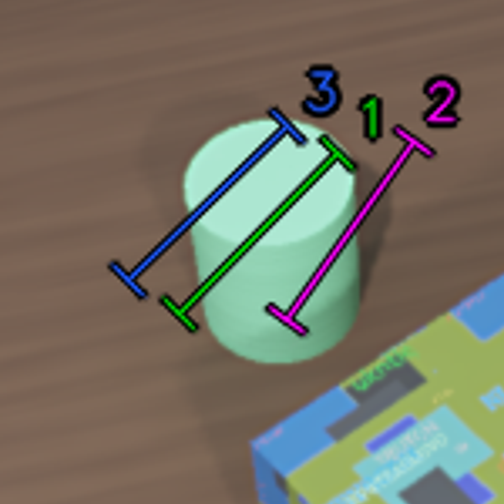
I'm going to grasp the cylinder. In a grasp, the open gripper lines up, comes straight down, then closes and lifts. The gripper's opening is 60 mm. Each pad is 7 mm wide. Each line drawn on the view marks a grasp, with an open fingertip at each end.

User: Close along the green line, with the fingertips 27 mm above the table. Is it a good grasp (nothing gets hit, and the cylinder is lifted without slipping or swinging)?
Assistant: Yes.
